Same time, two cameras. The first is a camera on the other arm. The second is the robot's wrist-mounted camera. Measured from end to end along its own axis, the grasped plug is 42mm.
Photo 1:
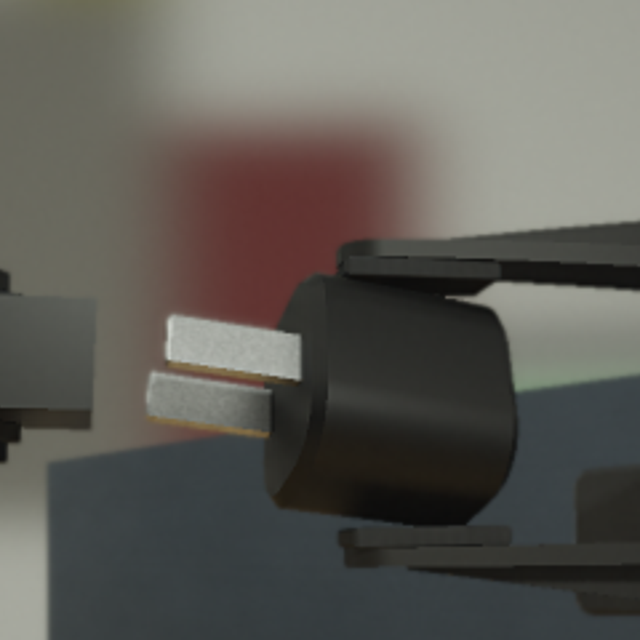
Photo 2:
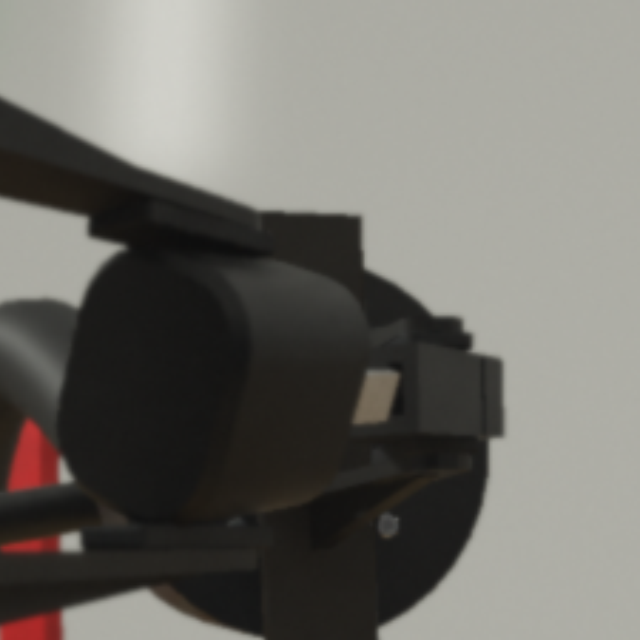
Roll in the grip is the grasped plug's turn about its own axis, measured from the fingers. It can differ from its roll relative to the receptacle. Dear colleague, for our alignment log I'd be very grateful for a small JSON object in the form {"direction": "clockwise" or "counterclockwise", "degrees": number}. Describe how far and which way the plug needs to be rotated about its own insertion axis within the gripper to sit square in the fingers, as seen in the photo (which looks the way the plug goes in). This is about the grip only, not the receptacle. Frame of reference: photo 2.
{"direction": "counterclockwise", "degrees": 23}
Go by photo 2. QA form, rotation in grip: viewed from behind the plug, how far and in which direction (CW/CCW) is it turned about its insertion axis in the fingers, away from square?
23° CW
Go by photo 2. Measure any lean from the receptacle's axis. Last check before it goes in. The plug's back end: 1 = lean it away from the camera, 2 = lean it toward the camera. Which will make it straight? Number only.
1
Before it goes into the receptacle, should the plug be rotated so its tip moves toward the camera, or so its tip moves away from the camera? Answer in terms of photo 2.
It should be rotated so its tip moves toward the camera.
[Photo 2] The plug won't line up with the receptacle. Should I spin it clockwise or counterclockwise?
Spin it 23° counterclockwise.
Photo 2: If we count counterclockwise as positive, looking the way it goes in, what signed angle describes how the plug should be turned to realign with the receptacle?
23°
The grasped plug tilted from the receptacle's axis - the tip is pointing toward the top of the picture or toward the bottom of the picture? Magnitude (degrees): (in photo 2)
4° up
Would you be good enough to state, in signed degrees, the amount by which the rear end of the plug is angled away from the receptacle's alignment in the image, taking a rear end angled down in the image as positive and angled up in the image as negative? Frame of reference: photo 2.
+4°
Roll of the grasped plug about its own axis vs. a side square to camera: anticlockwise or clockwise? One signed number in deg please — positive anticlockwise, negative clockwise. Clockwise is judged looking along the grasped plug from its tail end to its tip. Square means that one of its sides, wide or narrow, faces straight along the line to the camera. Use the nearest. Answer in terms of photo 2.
-20
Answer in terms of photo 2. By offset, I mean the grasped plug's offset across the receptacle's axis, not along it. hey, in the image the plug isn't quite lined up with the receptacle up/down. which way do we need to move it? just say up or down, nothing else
down
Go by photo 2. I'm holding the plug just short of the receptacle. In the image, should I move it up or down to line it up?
down
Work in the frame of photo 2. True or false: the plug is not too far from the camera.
True
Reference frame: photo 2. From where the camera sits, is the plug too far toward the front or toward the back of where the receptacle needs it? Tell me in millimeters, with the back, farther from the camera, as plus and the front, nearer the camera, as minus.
-3.8 mm
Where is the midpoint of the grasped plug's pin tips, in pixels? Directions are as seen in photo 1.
x=156, y=369
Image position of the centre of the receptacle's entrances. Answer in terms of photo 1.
x=93, y=368
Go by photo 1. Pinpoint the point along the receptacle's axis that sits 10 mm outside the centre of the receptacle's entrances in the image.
x=180, y=372
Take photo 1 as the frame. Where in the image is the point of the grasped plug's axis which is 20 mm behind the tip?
x=317, y=393
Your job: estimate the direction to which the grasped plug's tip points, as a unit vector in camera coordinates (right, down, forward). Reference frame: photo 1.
[-0.97, -0.12, -0.21]
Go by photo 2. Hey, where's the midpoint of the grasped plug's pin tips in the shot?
x=348, y=379
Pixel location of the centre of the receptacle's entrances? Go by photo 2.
x=357, y=392
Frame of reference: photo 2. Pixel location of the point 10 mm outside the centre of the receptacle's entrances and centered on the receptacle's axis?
x=313, y=387
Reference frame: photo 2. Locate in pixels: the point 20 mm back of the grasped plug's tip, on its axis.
x=260, y=382
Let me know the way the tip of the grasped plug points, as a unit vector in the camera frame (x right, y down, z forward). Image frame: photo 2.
[0.40, -0.12, 0.91]
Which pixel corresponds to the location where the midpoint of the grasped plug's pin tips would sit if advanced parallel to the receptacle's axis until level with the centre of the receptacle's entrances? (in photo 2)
x=380, y=383
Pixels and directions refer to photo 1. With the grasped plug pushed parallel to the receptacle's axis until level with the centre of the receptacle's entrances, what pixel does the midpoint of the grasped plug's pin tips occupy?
x=93, y=367
